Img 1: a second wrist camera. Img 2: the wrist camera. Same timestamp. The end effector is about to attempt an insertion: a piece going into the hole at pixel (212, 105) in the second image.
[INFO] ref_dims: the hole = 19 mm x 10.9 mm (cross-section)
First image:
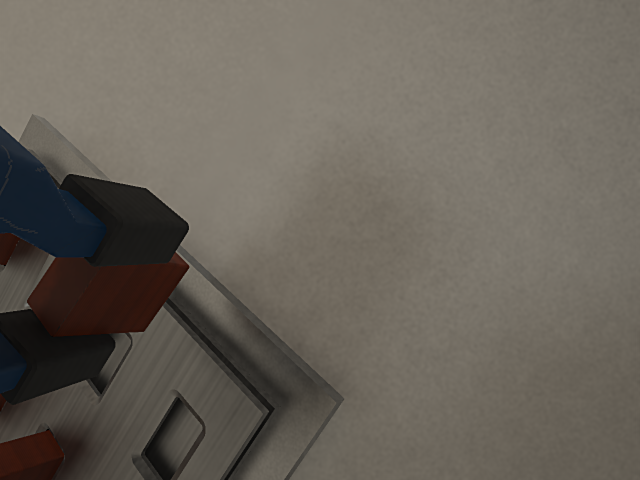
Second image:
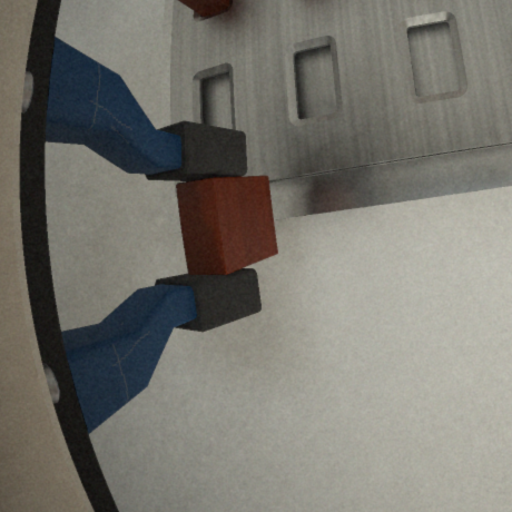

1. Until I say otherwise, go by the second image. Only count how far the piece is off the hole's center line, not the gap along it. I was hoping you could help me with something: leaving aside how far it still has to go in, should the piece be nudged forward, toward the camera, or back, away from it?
back
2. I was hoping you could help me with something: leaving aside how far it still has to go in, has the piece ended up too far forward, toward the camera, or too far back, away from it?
forward
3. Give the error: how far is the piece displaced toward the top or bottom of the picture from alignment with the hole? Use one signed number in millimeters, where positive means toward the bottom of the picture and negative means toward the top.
+26 mm
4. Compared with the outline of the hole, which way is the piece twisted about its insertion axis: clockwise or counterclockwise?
It's twisted clockwise.
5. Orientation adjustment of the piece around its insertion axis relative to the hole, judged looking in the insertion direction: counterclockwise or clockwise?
counterclockwise
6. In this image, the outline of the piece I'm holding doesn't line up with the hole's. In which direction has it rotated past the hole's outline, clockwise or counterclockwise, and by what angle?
Clockwise, 2°.
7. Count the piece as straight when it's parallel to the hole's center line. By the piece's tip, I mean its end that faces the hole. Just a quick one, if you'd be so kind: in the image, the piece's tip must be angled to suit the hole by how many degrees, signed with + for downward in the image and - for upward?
+5°
